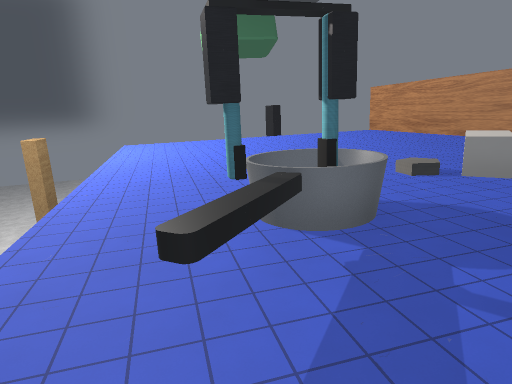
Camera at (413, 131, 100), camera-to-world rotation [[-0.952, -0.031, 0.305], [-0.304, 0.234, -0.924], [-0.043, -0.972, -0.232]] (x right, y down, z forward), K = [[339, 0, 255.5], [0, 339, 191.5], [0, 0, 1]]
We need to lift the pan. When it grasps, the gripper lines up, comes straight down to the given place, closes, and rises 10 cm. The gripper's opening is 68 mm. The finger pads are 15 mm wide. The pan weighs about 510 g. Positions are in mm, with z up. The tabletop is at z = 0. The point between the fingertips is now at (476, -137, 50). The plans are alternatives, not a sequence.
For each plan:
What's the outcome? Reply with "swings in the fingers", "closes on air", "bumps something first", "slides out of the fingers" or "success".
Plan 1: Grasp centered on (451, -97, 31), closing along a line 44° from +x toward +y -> bumps something first
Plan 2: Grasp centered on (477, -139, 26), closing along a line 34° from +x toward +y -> swings in the fingers
